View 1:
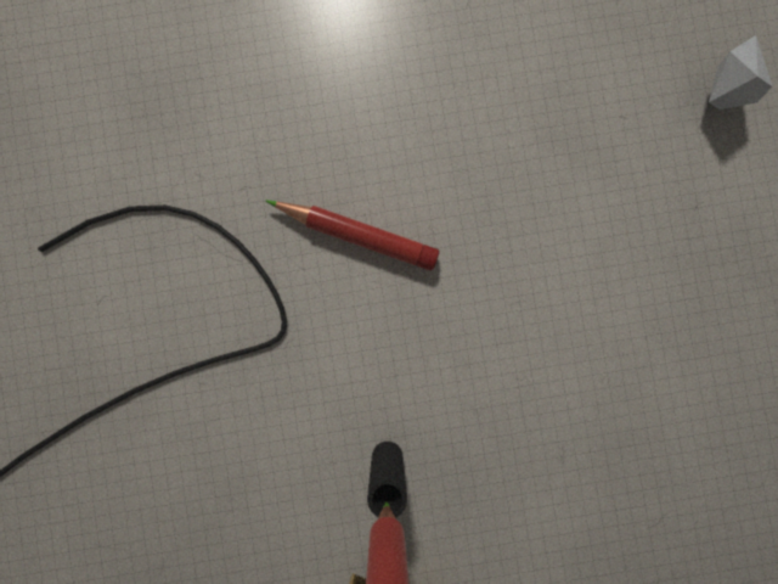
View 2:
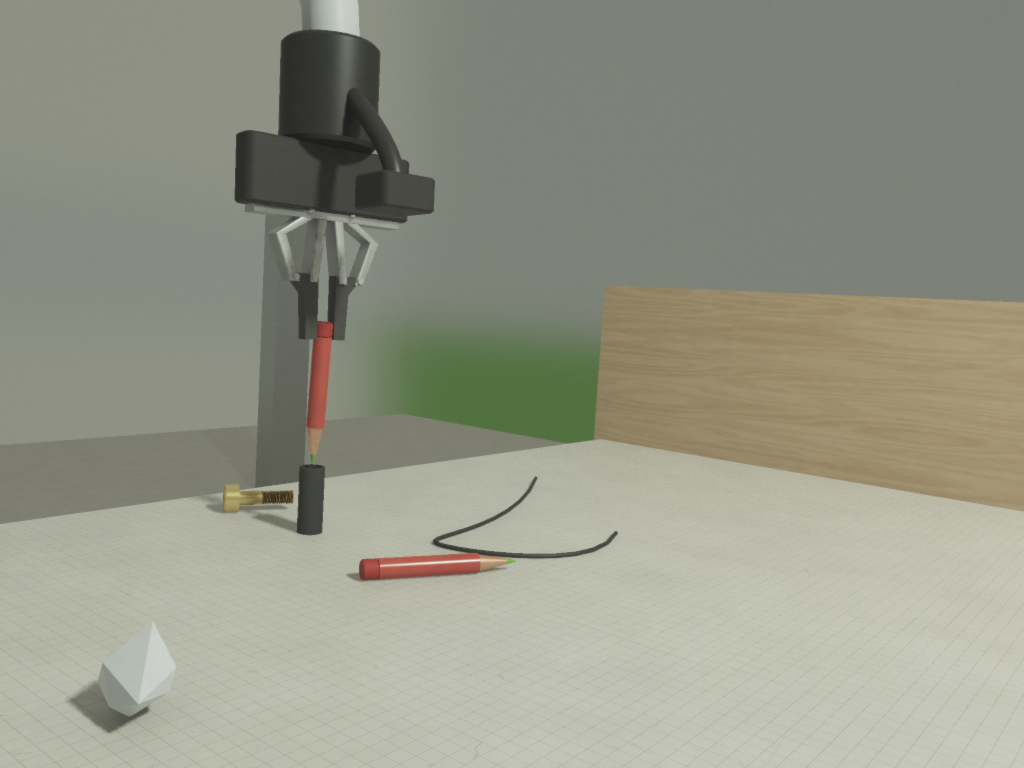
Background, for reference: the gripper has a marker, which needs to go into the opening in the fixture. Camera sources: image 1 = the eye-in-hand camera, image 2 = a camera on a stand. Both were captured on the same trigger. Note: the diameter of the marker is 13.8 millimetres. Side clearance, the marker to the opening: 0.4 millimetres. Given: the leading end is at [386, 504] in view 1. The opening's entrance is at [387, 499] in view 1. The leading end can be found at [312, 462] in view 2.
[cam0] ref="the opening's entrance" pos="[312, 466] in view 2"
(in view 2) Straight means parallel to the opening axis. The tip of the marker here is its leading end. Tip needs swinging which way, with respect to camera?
Toward the camera.
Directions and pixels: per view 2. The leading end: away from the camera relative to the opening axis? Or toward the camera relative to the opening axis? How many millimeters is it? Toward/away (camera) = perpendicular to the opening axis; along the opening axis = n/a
Away, 0.8 mm
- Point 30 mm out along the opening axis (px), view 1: [387, 537]
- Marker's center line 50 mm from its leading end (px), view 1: [387, 567]
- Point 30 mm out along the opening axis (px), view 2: [314, 427]
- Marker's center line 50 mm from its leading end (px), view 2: [317, 399]
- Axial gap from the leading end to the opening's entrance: 2.6 mm
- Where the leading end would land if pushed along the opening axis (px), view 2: [312, 466]
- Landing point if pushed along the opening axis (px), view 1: [386, 501]
